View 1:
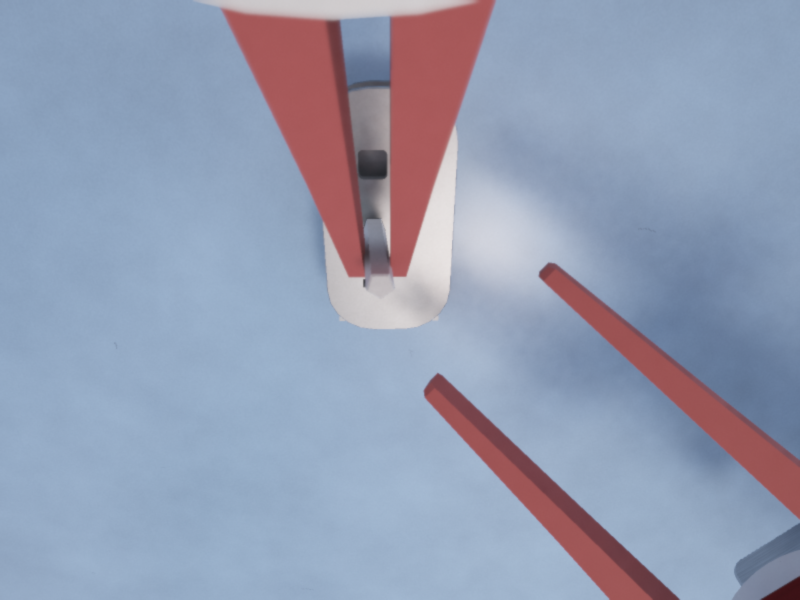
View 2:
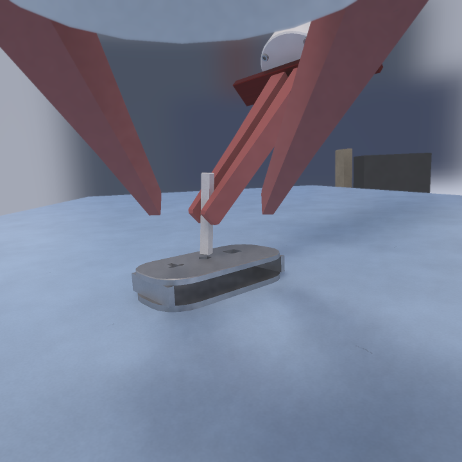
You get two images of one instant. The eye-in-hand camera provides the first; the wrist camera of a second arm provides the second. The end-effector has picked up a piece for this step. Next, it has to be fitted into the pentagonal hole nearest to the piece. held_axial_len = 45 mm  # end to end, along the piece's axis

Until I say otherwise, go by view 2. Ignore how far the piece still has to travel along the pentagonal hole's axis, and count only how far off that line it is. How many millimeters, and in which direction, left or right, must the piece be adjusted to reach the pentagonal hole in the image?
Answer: 1 mm, left
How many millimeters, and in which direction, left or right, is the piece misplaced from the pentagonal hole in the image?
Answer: 1 mm, right
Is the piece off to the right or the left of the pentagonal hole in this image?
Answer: The right
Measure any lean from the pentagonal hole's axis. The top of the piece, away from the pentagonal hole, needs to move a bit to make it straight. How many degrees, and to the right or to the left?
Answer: 4° to the left
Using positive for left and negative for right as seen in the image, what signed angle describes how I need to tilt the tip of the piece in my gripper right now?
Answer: -4°
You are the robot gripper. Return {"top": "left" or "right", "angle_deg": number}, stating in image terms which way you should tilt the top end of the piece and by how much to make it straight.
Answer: {"top": "left", "angle_deg": 4}
